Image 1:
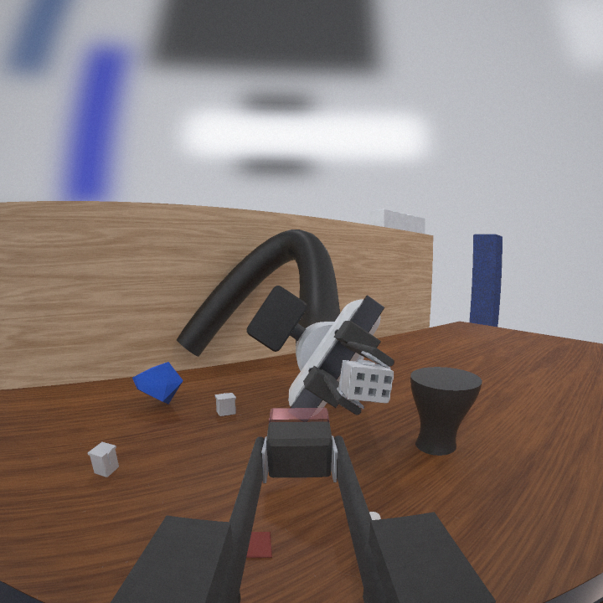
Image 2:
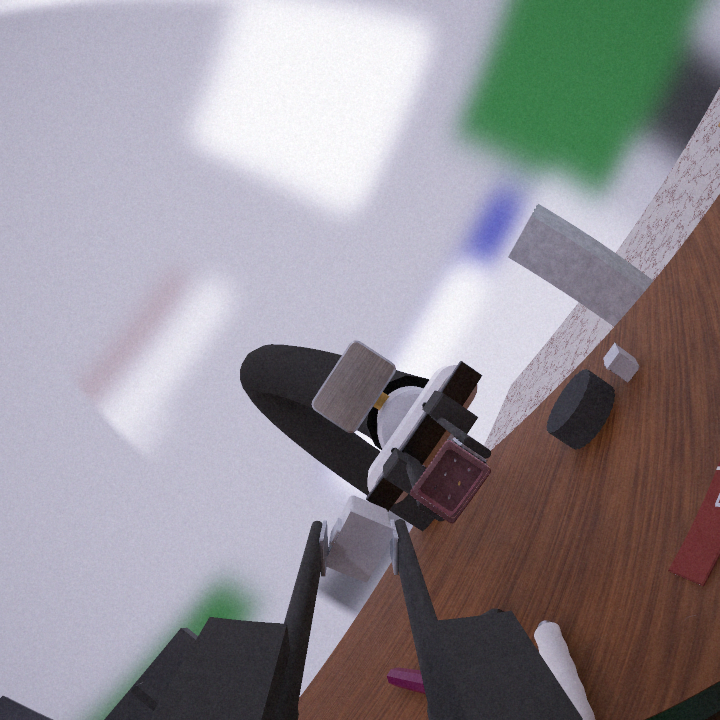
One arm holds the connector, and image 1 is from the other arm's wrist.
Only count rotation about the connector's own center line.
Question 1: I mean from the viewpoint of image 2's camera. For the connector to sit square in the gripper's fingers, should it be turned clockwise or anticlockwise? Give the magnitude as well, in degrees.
anticlockwise, 26°

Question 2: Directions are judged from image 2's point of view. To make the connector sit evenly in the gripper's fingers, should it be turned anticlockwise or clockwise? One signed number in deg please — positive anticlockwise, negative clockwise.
26

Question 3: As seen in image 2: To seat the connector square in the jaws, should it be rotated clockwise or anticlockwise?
anticlockwise

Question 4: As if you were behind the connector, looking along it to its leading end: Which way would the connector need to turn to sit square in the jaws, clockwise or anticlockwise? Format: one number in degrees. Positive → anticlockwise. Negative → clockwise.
26
